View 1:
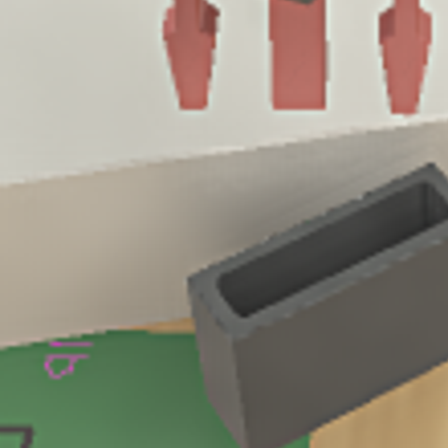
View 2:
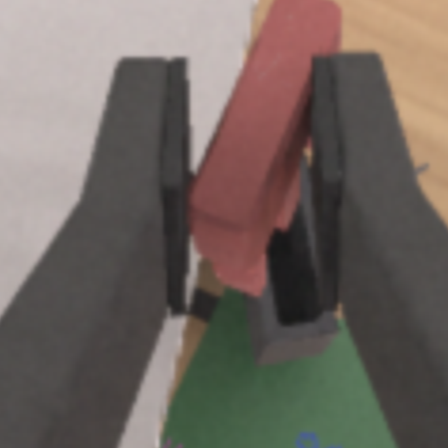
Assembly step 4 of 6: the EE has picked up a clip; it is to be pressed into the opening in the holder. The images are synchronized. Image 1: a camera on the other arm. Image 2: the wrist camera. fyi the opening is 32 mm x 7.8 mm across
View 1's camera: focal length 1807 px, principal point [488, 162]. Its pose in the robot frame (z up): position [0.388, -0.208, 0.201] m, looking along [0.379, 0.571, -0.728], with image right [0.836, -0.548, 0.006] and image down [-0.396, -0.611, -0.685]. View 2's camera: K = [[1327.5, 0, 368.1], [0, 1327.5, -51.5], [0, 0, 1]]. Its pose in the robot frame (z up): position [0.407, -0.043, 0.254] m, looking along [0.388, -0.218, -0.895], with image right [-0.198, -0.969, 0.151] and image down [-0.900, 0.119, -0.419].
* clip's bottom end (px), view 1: [300, 95]
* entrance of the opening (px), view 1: [336, 246]
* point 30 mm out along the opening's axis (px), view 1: [322, 77]
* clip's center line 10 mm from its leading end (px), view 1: [298, 26]
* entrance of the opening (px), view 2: [284, 230]
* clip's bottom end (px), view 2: [273, 206]
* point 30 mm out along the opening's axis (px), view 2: [303, 185]
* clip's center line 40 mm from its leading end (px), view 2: [265, 102]
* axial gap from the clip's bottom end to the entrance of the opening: 24 mm
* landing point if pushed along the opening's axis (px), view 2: [261, 240]
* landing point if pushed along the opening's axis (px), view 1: [313, 229]
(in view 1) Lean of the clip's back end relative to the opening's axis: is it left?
no
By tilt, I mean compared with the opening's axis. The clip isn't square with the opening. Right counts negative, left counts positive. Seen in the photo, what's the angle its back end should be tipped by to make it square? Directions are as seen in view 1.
3°
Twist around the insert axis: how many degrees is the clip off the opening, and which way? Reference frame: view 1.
32°, clockwise
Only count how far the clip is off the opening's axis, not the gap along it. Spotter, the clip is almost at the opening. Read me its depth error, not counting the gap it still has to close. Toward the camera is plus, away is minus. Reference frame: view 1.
-3 mm
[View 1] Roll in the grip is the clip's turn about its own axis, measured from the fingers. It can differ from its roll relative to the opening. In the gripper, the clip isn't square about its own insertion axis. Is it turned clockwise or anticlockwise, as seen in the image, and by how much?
clockwise, 23°
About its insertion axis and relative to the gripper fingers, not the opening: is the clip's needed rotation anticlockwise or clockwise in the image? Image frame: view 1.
anticlockwise
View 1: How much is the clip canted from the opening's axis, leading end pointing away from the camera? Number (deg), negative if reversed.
-8
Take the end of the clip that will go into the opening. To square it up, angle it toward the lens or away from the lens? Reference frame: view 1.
Away from the lens
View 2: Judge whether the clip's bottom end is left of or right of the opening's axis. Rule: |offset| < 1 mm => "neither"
left
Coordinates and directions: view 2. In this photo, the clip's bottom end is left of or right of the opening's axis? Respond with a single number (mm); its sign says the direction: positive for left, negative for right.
+4
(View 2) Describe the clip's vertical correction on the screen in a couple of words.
Move it up
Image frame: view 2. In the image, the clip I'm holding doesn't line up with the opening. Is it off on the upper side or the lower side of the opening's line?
lower
